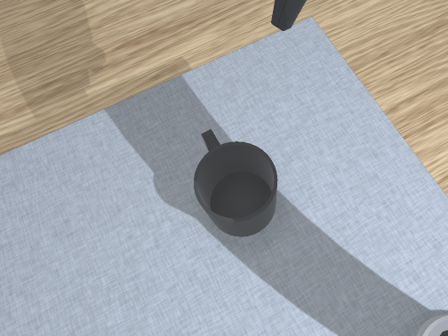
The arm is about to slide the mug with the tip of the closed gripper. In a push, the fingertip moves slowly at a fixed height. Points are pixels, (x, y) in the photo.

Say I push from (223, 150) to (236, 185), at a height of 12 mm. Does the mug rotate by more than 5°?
No.
